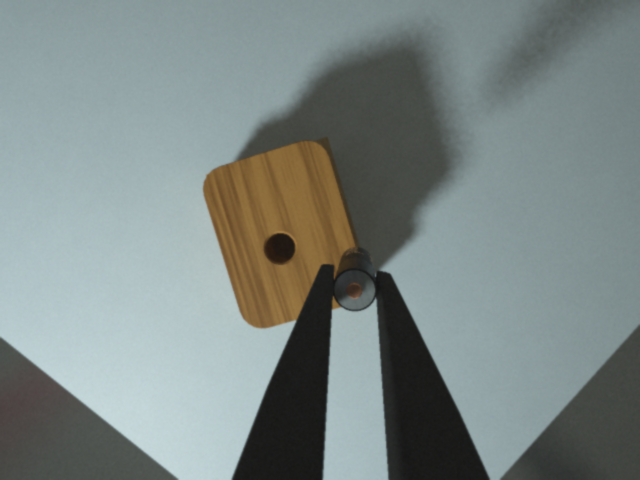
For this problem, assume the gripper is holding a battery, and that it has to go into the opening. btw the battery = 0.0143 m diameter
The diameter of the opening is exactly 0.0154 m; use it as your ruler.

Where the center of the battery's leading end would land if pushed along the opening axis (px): (352, 257)
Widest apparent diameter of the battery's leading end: 32 px
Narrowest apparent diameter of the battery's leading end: 31 px
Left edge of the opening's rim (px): (265, 247)
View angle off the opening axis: 8°
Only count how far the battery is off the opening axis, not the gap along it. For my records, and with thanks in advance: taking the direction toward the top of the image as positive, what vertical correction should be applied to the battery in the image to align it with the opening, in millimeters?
+4.5 mm
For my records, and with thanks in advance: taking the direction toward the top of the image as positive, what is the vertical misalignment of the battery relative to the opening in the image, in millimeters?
-4.5 mm
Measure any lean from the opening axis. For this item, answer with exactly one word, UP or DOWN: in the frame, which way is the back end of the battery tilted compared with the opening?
DOWN
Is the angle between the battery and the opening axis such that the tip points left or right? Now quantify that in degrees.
Right, 5°
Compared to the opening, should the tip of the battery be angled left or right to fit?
Left.
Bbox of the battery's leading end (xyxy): [340, 246, 372, 278]
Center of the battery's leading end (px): (356, 262)
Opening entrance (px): (280, 248)
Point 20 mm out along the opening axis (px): (275, 251)
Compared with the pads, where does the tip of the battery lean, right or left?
Right
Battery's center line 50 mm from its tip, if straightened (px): (368, 281)
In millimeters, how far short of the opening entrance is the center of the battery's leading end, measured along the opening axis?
Unclear when looking along the axis: probably 14 to 35 mm. A side view would settle it.
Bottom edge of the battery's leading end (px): (356, 278)
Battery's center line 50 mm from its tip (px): (354, 290)
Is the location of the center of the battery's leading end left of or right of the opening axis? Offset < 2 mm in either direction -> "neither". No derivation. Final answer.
Right
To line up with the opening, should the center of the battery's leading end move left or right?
Left
